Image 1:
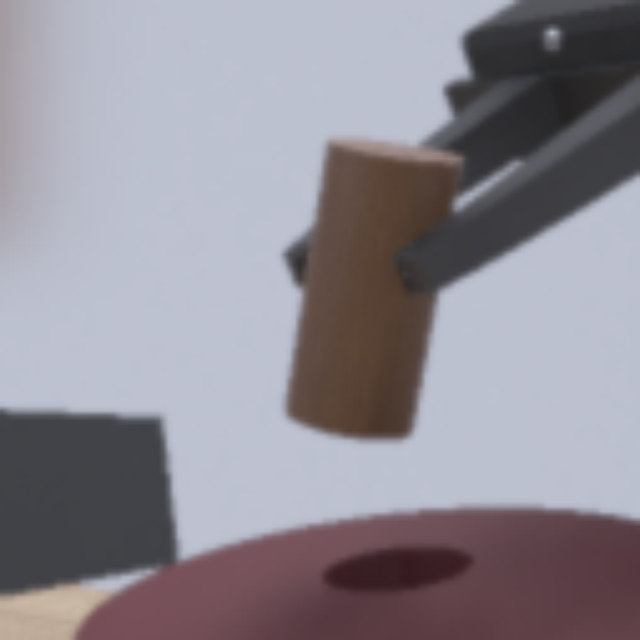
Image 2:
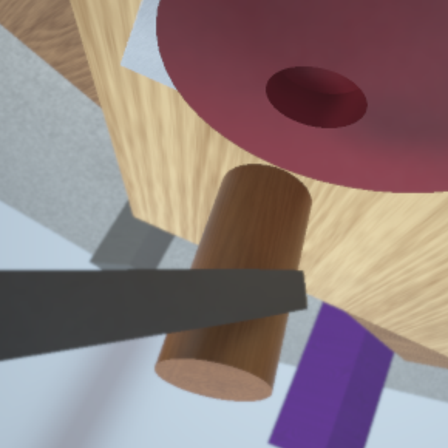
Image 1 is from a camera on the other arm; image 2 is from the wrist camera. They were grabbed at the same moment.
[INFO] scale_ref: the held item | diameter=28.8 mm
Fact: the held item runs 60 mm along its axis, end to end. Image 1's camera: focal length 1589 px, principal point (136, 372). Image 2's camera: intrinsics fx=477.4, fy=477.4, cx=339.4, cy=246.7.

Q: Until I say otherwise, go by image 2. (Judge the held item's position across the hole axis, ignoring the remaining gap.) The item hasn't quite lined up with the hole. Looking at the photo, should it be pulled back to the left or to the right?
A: It should be pulled back to the right.
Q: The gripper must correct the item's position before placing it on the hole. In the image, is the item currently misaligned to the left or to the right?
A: To the left
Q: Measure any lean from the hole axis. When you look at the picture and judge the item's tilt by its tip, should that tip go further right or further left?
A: The tip should go further left.
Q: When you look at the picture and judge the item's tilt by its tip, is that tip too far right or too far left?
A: The tip is too far right.
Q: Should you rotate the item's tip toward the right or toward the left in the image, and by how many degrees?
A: Toward the left, 3°
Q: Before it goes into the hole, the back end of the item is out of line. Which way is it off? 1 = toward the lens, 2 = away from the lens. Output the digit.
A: 1
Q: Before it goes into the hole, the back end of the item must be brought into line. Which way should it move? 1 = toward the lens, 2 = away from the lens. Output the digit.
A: 2
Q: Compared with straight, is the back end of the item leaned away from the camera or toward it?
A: Toward the camera
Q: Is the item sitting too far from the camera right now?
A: Yes
